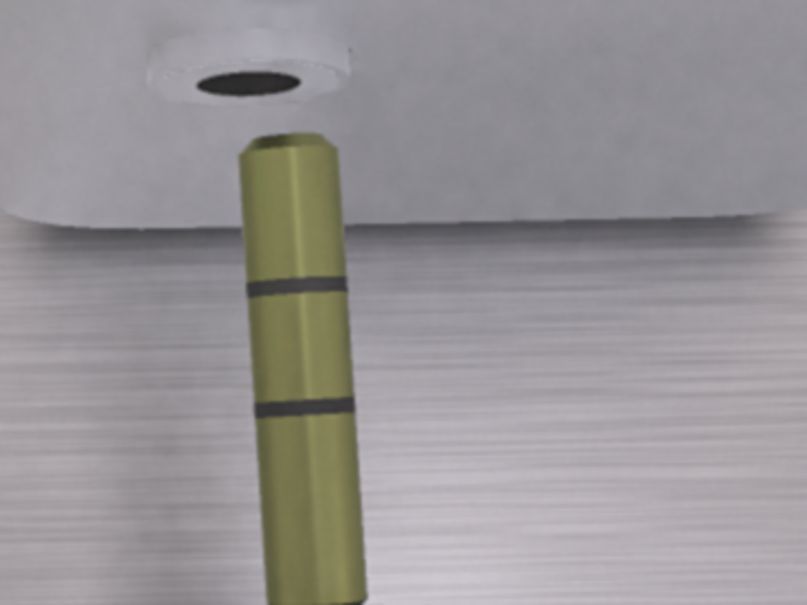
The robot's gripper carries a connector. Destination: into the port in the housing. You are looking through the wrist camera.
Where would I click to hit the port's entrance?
[248, 83]
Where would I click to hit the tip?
[287, 137]
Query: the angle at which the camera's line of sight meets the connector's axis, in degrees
84
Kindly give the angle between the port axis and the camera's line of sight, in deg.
76
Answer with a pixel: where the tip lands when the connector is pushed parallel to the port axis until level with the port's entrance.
[285, 83]
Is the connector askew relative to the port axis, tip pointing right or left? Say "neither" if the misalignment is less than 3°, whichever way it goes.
neither
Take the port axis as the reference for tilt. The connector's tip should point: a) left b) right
b
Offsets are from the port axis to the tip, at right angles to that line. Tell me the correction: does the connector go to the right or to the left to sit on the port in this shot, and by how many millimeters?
To the left, 2.3 millimeters
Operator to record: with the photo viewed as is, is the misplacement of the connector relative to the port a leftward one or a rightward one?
Rightward
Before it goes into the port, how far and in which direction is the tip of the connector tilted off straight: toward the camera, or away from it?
6° toward the camera
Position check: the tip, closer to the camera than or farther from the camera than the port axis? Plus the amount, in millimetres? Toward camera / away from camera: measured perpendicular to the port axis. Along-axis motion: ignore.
0.4 mm farther
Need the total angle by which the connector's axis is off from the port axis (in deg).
7
